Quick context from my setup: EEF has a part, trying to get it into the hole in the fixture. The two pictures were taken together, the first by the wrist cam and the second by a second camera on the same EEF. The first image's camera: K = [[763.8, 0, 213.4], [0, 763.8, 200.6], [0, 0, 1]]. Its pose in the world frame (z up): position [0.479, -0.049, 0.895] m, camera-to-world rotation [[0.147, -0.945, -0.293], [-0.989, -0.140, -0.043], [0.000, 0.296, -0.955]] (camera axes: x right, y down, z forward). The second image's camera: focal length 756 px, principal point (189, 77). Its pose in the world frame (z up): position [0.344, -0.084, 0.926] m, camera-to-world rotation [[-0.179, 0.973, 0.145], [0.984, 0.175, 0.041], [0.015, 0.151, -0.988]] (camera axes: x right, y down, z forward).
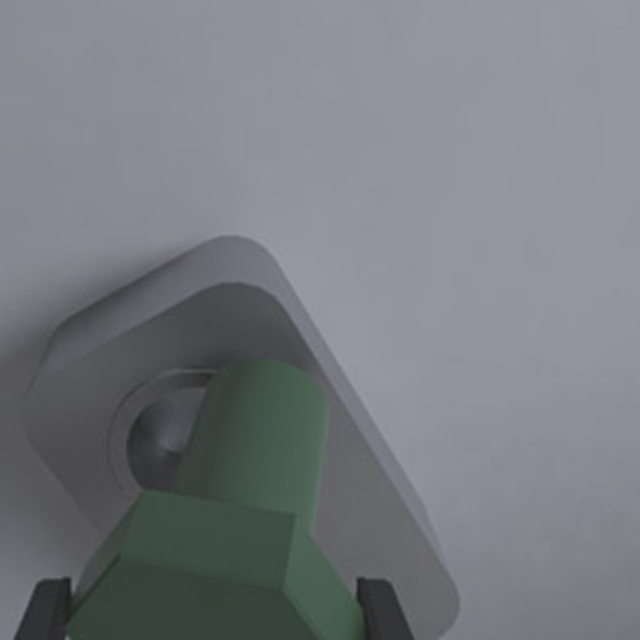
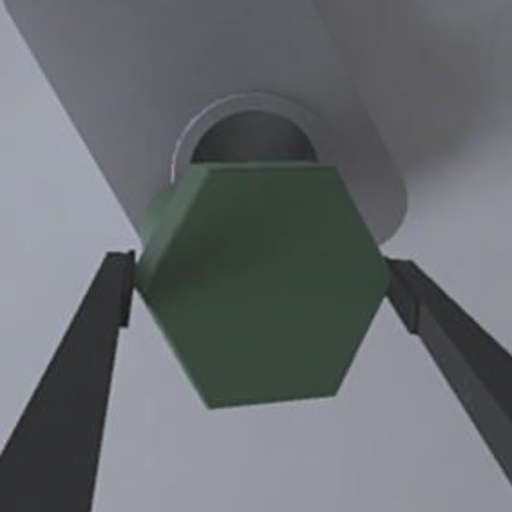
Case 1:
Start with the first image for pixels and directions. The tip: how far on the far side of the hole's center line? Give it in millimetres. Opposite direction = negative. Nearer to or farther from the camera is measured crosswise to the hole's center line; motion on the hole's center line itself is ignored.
-11.8
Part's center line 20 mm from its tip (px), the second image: (220, 249)
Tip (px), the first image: (266, 407)
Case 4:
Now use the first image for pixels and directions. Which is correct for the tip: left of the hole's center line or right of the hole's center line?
Right
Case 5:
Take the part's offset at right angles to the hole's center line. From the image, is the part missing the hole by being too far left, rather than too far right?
No
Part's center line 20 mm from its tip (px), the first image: (246, 489)
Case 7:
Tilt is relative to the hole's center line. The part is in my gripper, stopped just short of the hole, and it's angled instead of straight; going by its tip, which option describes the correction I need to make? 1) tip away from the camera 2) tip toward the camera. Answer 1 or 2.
1
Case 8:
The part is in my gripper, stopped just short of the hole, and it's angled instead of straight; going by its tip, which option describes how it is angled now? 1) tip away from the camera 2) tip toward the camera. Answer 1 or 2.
2
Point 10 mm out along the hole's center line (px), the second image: (258, 187)
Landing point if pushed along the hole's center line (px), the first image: (265, 397)
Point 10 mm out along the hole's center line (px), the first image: (197, 484)
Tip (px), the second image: (193, 231)
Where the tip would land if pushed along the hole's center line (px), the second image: (193, 226)
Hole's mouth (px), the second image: (254, 174)
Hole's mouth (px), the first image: (198, 451)
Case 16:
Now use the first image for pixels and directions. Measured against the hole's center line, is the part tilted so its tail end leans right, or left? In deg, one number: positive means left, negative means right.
14
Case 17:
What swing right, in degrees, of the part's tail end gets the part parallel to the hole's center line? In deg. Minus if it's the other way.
14
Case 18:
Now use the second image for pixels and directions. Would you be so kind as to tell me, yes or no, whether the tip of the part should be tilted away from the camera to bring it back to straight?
No
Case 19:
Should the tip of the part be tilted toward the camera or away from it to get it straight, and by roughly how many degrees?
Toward the camera, 8°
